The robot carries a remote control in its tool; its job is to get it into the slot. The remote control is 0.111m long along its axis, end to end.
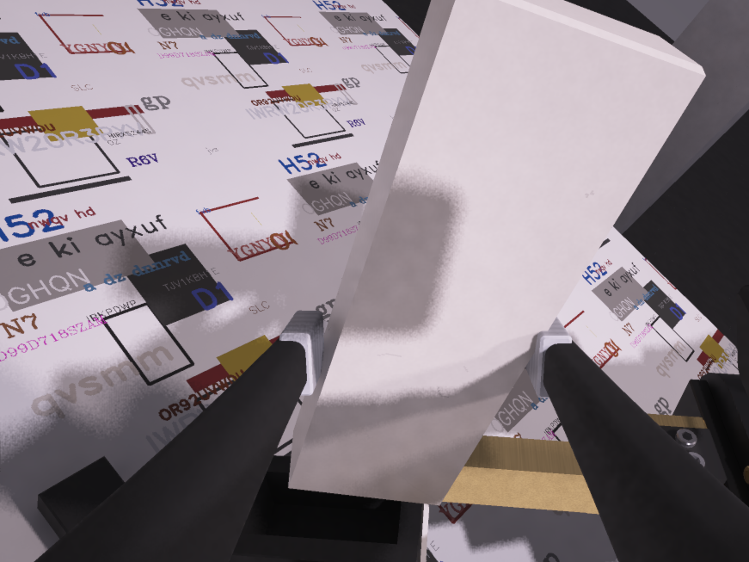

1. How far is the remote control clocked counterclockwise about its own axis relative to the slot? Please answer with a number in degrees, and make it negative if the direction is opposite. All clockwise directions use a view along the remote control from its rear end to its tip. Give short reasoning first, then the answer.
Across its tip, its midline runs from [293, 460] to [431, 478]
Matched to the slot, that would run from [295, 451] to [432, 487]
So it's rolled about 9° counterclockwise
Answer: 9

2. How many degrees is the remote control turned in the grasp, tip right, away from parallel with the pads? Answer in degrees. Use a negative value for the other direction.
-19

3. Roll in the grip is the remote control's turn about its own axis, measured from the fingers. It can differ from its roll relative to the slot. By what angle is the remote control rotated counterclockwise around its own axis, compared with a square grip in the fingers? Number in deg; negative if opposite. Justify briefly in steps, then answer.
Across its tip, its midline runs from [293, 460] to [431, 478]
Square in the fingers, that would run from [294, 453] to [432, 484]
So it's rolled about 6° counterclockwise
Answer: 6

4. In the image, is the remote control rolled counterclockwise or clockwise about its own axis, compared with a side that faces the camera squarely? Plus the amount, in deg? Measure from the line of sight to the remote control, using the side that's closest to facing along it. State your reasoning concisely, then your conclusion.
Across its tip, its midline runs from [293, 460] to [431, 478]
Square to the camera, that would run from [300, 439] to [429, 500]
So it's rolled about 22° counterclockwise
Answer: Counterclockwise, 22 degrees

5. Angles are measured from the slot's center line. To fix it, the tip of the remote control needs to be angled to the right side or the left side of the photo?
It needs to be angled to the right side.

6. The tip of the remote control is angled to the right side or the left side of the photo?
It is angled to the left side.

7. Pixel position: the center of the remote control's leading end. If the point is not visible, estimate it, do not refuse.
[364, 469]

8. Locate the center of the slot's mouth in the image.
[327, 505]

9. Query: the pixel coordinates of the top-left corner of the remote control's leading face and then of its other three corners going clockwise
[295, 435], [428, 454], [434, 504], [291, 487]

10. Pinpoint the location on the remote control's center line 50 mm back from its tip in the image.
[431, 323]

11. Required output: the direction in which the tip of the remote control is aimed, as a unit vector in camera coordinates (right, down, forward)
[-0.32, 0.75, 0.58]

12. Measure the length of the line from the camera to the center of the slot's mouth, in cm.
16.8 cm

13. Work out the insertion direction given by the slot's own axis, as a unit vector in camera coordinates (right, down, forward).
[0.01, 0.74, 0.67]

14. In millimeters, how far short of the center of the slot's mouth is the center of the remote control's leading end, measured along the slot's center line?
14.6 mm

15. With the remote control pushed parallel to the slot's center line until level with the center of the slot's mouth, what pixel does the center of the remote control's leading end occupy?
[368, 500]

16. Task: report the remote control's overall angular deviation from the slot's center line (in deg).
19 degrees
